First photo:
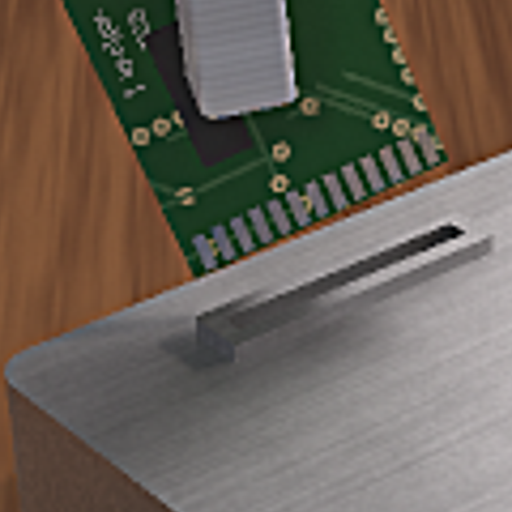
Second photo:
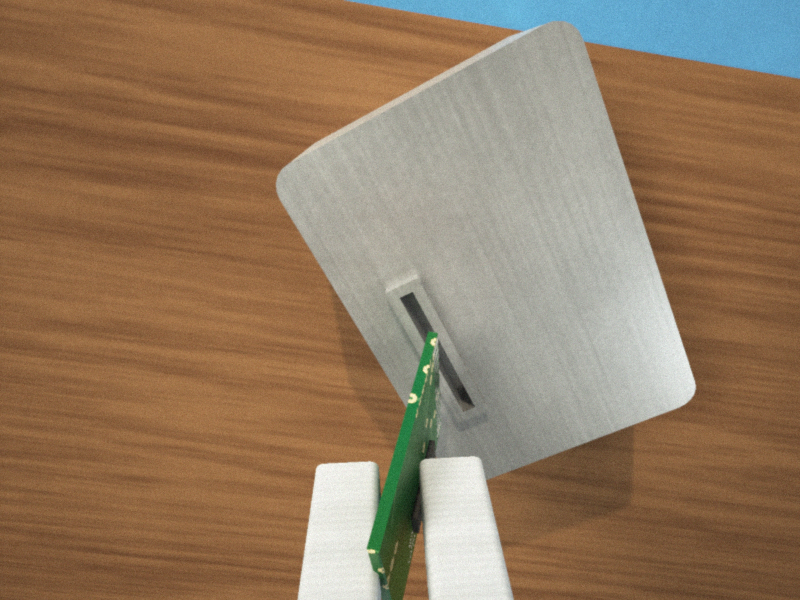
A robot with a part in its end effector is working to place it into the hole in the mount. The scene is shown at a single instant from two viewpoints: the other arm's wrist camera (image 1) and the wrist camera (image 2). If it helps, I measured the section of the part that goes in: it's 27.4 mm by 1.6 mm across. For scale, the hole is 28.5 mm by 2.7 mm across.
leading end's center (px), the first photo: [321, 218]
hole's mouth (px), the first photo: [348, 274]
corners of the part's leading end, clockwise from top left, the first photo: [193, 275], [445, 157], [449, 161], [195, 280]
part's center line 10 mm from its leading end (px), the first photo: [280, 128]
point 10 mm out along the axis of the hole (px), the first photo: [345, 186]
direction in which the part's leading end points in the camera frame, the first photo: [0.38, 0.85, 0.36]
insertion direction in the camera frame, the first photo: [0.01, 0.84, 0.54]
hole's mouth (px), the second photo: [439, 355]
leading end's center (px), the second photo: [435, 382]
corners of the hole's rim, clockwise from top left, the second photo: [399, 297], [412, 291], [475, 407], [463, 412]
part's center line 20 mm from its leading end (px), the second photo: [410, 483]
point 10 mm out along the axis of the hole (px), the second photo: [443, 384]
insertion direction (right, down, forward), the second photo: [0.00, -0.40, 0.91]
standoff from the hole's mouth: 6.1 mm
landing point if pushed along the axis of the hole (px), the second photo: [433, 365]
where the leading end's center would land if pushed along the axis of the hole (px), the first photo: [323, 272]

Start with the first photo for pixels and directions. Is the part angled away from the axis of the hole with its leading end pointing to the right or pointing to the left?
right

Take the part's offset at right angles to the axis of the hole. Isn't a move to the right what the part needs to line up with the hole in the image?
Yes

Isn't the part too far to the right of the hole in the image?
No

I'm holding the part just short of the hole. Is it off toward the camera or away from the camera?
It's off away from the camera.

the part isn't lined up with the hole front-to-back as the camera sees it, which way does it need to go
forward, toward the camera

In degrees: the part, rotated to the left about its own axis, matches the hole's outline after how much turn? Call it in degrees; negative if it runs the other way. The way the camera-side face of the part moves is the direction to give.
-25

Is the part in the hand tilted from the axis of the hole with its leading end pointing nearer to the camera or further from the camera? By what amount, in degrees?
11° nearer

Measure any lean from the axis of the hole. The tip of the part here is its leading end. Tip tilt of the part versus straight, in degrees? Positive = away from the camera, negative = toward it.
-11°

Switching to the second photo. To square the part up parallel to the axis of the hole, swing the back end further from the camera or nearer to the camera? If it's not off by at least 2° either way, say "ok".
nearer

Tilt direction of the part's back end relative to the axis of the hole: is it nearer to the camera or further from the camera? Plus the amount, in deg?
18° further
